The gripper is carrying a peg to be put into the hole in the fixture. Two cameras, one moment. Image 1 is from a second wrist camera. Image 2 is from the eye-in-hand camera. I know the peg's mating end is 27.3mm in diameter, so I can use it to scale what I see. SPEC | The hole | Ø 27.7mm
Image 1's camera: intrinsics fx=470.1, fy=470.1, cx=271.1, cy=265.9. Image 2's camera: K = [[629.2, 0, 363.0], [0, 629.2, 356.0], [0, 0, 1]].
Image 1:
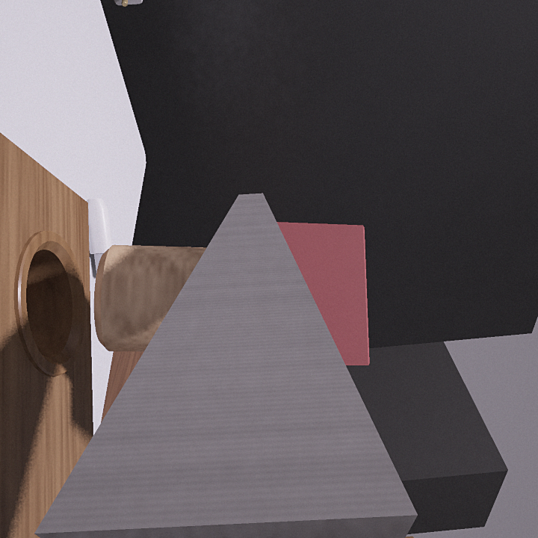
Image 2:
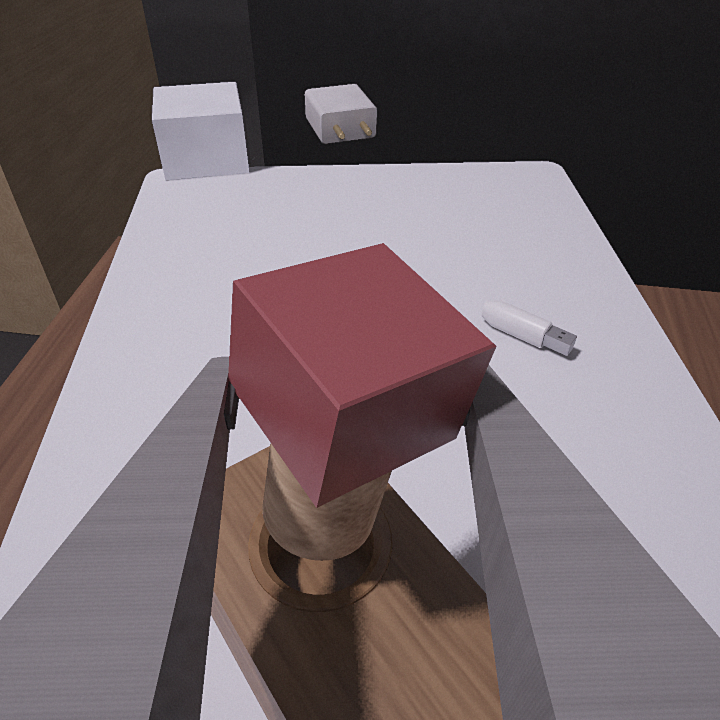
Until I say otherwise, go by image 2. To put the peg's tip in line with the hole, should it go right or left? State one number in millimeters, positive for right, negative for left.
0
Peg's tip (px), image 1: [104, 297]
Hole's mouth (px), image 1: [57, 302]
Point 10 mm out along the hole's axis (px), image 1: [96, 298]
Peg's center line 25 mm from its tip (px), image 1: [202, 299]
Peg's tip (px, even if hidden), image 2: [318, 513]
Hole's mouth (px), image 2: [320, 539]
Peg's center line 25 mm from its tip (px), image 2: [332, 450]
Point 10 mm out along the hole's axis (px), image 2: [319, 518]
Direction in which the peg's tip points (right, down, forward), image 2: [-0.18, 0.72, 0.67]
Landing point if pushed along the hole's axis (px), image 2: [319, 539]
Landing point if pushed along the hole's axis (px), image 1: [57, 301]
